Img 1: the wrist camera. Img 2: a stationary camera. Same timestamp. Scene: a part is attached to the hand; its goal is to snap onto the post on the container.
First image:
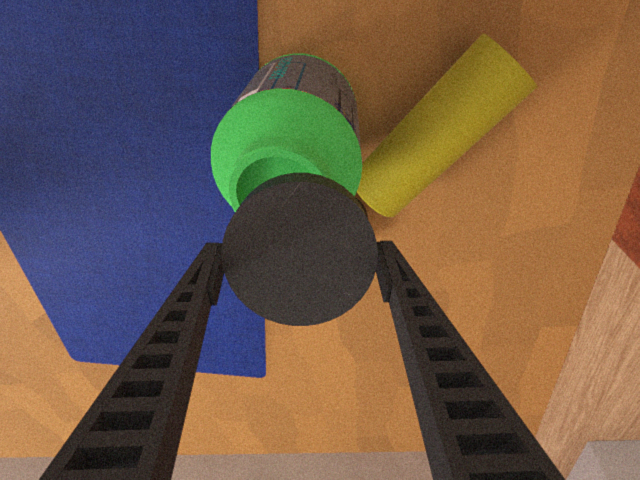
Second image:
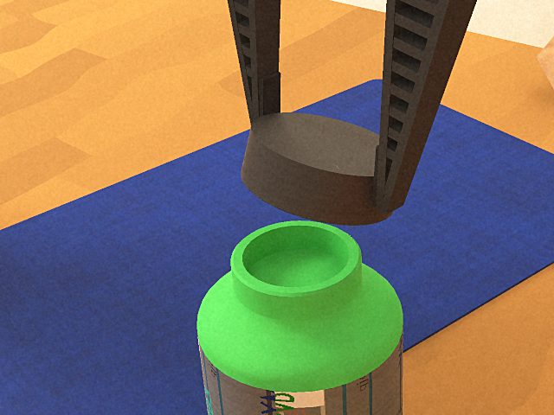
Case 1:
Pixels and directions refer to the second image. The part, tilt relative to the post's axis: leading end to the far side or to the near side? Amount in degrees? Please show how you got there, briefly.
If it were straight, the part would be seen about 59° from end-on
It's seen about 68° from end-on
Its rear end leans 68 - 59 = 9° to the far side, so its leading end points to the near side
=> 9 deg to the near side
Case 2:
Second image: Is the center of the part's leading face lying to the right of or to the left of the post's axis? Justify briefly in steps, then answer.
Leading end at x=317, y=189, post at x=295, y=254
Gap along the axis ≈ 29.0 mm
Pushed straight on, it lands at x=321, y=269
Its miss has a component of 24.5 px right
Scale that way ≈ 3.17 px/mm
Offset = 24.5 / 3.17 = 7.7 mm
=> Right
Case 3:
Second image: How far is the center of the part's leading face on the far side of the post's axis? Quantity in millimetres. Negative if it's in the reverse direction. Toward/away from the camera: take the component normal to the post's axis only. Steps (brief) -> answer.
The second image: leading end at x=317, y=189, post at x=295, y=254
The first image: leading end at x=301, y=241, post at x=278, y=196
Let g be the gap along the axis, d the offset away from the second image's camera, and s the offset to the right in the second image
s ≈ 7.7 mm
In the second image it looks 18.9 mm out along the axis: 0.82 g + 0.57 d - 0.01 s = 18.9
In the first image it looks 11.1 mm across the axis (right is positive): -0.91 d + 0.42 s = 11.1
Solving: g = 29.2 mm, d = -8.6 mm
=> -8.6
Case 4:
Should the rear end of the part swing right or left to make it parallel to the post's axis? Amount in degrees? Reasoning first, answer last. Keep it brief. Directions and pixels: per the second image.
Leading end at x=317, y=189
10 mm back along its center line: x=325, y=159
If it were straight, that would be at x=316, y=160
The difference has a component of 9.2 px right
At about 3.43 px/mm, that's 9.2 / 3.43 = 2.7 mm
Its rear end leans asin(2.7 / 10) = 16° that way, so its leading end points left
=> 16 deg left
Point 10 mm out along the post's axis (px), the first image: x=275, y=210
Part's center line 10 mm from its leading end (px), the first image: x=300, y=252
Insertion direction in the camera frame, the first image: [0.06, -0.61, 0.79]
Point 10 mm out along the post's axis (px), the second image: x=294, y=228
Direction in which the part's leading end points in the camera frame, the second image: [-0.21, 0.89, 0.39]
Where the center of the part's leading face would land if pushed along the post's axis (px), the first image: x=307, y=197
